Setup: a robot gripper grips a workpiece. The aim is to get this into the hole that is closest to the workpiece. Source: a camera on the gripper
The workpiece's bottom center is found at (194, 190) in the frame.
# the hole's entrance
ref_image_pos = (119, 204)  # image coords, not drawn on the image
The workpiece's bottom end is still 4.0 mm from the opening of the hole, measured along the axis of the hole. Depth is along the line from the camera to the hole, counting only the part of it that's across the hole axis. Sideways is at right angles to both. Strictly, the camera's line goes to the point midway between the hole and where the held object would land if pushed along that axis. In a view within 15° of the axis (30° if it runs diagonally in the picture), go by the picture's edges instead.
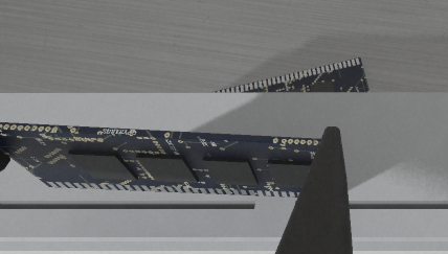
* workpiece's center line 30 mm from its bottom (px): (157, 138)
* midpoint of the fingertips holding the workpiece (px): (166, 144)
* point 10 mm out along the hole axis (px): (100, 188)

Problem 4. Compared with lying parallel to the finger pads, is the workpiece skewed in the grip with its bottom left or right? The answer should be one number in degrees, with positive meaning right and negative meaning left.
-6

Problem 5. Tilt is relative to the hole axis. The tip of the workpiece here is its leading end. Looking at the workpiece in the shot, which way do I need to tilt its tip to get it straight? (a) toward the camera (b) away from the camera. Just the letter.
a

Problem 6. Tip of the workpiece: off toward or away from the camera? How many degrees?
Away, 7°

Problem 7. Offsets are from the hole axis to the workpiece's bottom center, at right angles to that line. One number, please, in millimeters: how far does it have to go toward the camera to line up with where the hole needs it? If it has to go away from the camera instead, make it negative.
-14.7 mm
